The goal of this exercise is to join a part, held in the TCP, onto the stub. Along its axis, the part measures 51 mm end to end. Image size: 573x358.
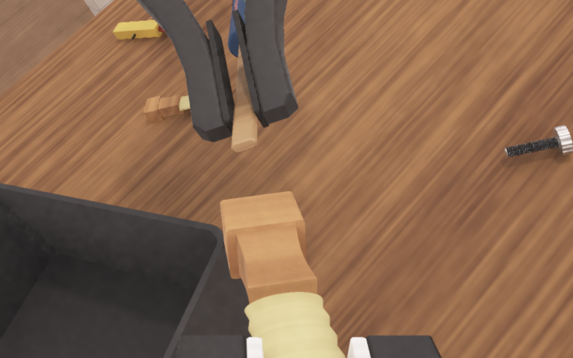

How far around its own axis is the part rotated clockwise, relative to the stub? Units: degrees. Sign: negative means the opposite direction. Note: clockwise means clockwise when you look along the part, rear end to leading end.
17

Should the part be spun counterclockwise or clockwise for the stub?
Counterclockwise

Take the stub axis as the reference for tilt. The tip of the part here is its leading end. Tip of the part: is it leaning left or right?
Left.

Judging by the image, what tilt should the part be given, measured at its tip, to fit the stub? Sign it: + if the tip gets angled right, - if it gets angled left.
9°

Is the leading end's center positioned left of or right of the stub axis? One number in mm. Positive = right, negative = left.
2.8

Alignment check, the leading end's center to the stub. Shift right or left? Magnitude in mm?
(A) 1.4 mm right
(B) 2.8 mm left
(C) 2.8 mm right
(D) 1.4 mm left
B

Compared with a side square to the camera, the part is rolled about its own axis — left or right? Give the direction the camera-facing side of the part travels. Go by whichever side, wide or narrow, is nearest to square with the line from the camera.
Right

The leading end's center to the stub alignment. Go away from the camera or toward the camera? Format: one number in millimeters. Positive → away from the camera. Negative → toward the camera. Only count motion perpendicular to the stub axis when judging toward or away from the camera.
-1.9

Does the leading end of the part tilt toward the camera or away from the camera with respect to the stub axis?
Away

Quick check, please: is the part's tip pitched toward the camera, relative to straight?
No
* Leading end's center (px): (257, 218)
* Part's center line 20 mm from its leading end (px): (279, 292)
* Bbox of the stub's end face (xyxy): [233, 140, 255, 152]
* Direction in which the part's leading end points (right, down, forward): [-0.10, -0.42, 0.90]

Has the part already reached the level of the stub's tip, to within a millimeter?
No
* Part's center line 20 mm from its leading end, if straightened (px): (258, 299)
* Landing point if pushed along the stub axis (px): (257, 154)
